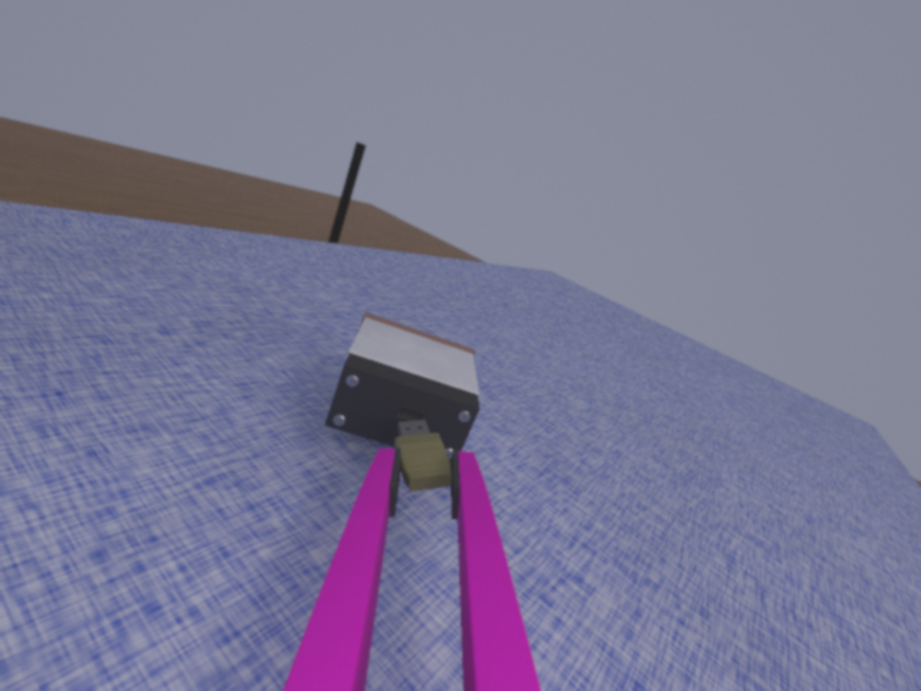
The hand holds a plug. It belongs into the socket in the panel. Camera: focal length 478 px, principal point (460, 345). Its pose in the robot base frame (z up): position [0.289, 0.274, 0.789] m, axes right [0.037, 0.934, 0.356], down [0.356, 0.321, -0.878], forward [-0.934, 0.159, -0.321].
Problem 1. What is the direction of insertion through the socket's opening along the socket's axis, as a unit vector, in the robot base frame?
[-1.00, 0.00, 0.00]
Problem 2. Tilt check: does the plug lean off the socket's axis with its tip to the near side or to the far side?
near side
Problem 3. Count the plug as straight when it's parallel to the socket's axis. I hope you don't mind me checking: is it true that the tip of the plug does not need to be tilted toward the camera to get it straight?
Yes
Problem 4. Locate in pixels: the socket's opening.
(411, 416)
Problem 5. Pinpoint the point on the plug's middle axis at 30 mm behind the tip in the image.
(426, 469)
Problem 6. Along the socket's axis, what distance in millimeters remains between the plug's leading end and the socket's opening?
3.5 mm
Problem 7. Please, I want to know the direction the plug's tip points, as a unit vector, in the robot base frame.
[-0.97, -0.26, 0.00]
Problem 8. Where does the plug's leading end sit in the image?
(411, 424)
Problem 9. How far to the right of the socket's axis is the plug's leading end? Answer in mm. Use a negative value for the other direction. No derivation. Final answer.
0.3
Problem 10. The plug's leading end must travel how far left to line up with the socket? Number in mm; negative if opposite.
0.3
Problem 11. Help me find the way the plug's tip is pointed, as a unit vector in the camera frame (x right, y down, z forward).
[-0.28, -0.42, 0.86]
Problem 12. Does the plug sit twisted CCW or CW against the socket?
It sits twisted 17° CCW.
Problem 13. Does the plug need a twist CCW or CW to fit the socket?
It needs a 17° twist CW.
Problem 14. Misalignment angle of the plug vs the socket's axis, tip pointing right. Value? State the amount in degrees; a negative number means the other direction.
-15
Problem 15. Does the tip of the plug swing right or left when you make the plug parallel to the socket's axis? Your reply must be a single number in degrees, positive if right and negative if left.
15
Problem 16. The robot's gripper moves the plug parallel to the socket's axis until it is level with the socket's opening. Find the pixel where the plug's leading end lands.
(411, 420)
